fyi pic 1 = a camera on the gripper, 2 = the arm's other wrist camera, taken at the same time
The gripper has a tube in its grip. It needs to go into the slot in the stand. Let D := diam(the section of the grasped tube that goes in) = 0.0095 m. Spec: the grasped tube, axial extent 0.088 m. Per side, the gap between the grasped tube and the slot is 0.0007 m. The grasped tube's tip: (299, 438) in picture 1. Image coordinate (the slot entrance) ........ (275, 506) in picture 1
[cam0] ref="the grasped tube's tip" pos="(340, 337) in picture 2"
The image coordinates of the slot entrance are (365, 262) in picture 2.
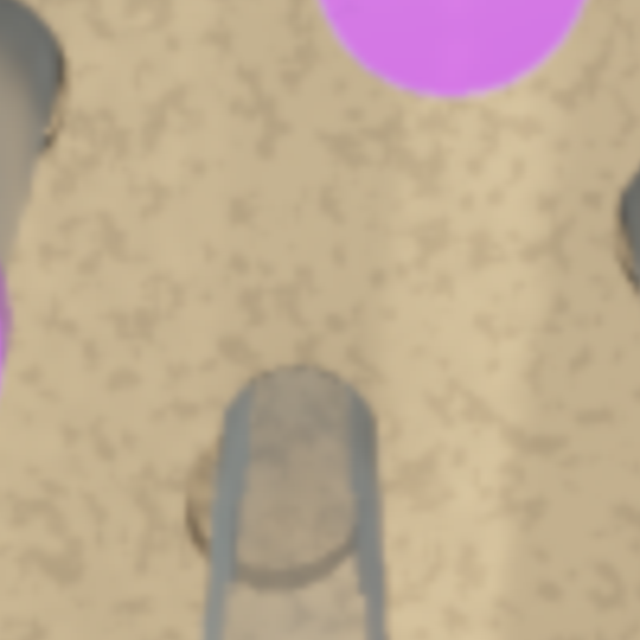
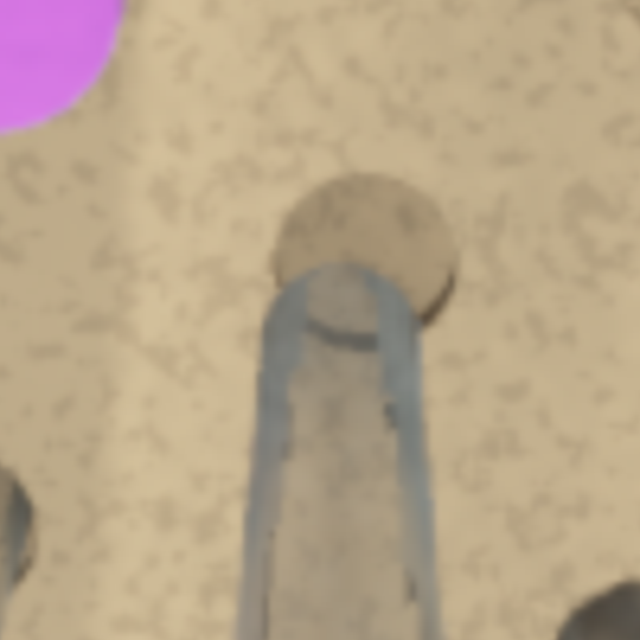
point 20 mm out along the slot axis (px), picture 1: (270, 634)
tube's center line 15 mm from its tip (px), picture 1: (297, 529)
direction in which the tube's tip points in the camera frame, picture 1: [0.00, -0.48, 0.88]
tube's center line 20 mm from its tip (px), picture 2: (339, 445)
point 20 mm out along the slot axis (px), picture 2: (367, 362)
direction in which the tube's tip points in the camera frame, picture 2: [0.01, -0.18, 0.98]
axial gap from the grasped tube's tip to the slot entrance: 0.6 mm
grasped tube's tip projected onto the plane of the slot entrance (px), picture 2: (340, 334)
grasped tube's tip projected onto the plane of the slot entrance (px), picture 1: (299, 435)
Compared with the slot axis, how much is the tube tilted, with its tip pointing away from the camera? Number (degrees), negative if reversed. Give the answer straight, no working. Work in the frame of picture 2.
0
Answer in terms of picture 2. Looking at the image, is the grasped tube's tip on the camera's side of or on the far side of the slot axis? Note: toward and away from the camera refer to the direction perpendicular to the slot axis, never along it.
far side
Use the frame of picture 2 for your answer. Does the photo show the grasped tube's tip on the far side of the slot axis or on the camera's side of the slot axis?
far side
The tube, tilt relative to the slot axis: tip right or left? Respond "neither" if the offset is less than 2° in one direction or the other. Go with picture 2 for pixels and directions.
neither
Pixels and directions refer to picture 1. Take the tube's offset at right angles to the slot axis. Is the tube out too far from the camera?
No
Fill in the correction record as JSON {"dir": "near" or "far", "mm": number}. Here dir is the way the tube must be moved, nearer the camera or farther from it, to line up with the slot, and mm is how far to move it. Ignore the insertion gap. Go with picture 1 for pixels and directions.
{"dir": "far", "mm": 4.5}
